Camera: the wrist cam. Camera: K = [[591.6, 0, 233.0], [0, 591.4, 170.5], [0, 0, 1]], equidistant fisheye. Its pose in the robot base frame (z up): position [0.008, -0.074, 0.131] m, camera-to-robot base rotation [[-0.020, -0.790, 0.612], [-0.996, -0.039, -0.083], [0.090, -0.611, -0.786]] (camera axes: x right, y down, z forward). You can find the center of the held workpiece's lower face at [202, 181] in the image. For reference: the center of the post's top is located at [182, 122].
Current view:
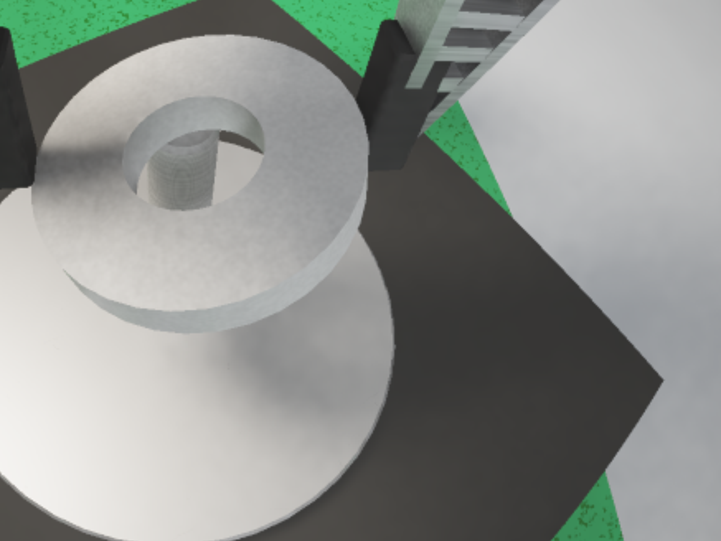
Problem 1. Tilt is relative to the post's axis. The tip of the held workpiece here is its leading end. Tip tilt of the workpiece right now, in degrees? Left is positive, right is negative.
-14°

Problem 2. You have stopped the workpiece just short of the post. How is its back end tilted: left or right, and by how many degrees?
Left, 14°

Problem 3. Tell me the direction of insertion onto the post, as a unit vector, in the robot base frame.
[0.00, 0.00, -1.00]

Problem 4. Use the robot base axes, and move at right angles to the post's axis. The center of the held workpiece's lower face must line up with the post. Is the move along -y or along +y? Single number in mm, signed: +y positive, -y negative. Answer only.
3.2

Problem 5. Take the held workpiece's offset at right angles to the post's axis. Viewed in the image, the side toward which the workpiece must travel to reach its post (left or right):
Left

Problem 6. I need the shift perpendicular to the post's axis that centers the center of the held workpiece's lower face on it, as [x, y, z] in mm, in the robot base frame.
[18.8, 3.2, 0.0]

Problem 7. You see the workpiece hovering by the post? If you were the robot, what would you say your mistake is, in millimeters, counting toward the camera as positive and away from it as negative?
+18.7 mm

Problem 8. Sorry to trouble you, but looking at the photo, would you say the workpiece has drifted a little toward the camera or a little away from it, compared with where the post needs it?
toward

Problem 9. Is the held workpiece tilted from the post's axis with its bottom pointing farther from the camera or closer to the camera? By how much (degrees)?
1° farther

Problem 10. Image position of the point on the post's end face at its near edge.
[181, 147]

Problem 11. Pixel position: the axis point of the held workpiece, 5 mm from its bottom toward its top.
[195, 159]

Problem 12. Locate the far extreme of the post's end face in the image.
[184, 99]

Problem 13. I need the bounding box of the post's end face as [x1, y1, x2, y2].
[151, 100, 214, 147]

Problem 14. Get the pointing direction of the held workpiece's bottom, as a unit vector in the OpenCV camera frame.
[0.15, 0.59, 0.79]

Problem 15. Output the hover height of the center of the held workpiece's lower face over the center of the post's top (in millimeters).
8.9

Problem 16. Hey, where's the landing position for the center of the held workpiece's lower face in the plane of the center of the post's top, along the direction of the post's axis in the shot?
[199, 216]
